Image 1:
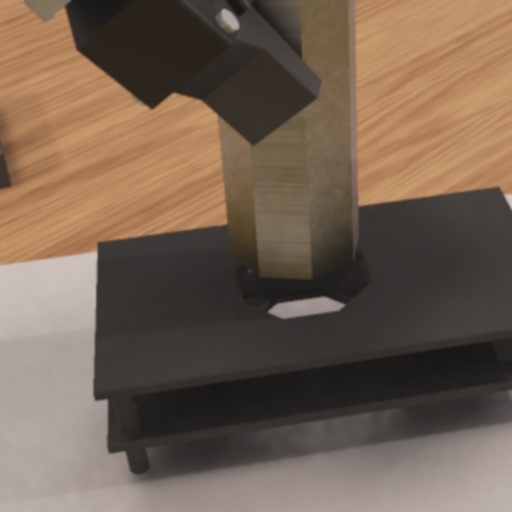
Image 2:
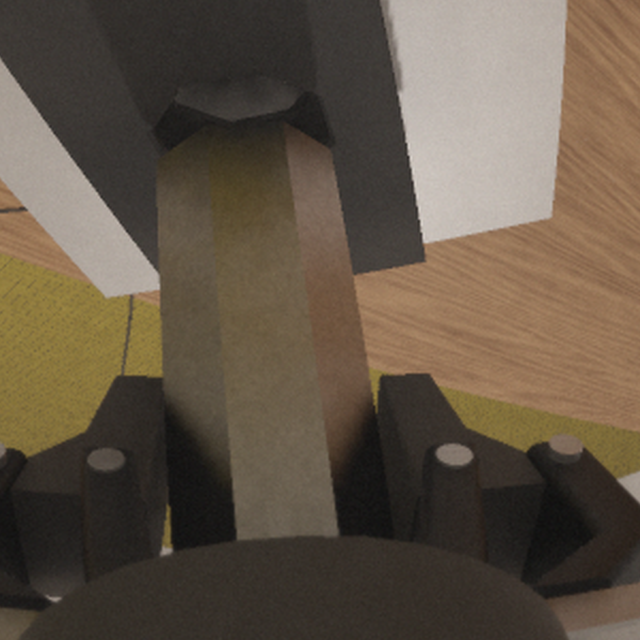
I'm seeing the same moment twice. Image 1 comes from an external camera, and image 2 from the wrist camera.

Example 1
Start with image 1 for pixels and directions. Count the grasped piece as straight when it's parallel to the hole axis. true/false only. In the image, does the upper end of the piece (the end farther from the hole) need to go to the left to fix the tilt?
true
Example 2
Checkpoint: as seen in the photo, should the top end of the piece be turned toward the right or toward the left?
left
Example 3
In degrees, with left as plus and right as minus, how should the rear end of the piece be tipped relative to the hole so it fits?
+3°
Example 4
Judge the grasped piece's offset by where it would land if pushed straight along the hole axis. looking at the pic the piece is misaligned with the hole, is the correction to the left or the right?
to the right
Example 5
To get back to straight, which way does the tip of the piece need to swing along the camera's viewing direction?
Away from the camera
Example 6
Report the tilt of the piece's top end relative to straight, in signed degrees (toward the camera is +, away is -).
-2°
